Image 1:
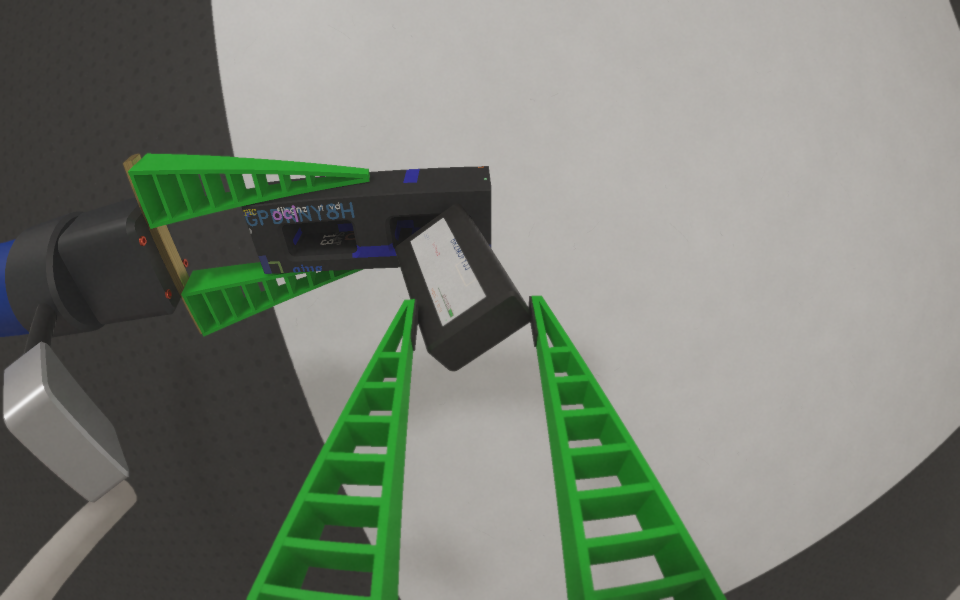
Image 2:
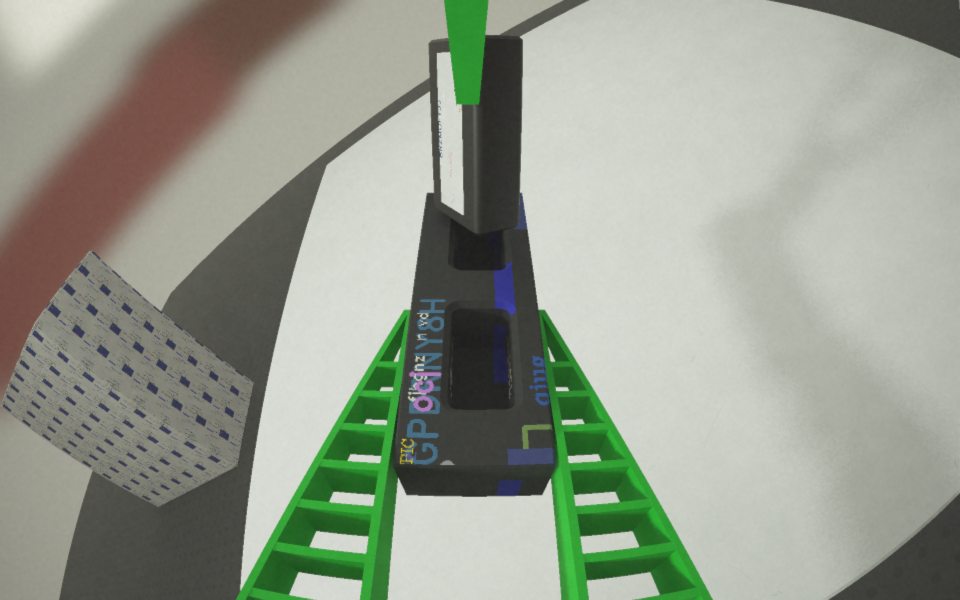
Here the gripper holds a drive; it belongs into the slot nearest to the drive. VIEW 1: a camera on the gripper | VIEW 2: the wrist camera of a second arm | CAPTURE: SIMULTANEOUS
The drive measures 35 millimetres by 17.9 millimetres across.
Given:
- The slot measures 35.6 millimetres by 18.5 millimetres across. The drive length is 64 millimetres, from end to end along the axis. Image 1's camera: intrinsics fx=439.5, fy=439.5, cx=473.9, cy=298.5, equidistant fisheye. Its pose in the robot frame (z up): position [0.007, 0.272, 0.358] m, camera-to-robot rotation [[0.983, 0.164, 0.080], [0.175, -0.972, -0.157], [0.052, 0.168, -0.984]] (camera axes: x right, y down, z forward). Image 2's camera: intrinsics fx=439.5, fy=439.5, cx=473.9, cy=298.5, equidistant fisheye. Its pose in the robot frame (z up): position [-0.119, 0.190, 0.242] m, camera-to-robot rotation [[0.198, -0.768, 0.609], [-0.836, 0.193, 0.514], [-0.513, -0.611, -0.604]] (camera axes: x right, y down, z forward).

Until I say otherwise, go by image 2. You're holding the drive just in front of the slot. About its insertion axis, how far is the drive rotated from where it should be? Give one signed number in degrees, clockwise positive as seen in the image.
-30°
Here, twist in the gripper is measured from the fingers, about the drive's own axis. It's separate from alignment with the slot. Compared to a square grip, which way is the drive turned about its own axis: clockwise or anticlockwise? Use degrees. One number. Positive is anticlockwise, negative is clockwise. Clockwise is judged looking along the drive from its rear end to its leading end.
30
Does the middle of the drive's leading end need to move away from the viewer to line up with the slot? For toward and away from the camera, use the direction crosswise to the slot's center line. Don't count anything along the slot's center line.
No
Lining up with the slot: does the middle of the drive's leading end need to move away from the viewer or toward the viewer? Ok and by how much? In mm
3 mm toward
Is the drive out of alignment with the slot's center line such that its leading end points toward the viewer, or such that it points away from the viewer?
Toward
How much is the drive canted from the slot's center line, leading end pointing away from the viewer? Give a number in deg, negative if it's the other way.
-16
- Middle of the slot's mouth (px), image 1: (429, 235)
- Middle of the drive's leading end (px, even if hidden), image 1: (435, 237)
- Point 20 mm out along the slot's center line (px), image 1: (426, 260)
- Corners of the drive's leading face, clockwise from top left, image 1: (395, 247), (456, 203), (474, 227), (416, 269)
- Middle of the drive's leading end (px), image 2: (474, 216)
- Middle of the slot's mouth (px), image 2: (479, 233)
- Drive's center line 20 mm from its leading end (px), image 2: (473, 163)
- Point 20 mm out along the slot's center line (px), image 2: (480, 187)
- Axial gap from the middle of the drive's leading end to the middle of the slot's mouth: 5 mm
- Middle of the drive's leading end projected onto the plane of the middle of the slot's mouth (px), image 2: (474, 227)
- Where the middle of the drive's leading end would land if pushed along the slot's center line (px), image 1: (436, 231)
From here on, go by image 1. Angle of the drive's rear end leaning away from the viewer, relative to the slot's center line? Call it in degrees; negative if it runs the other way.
-3
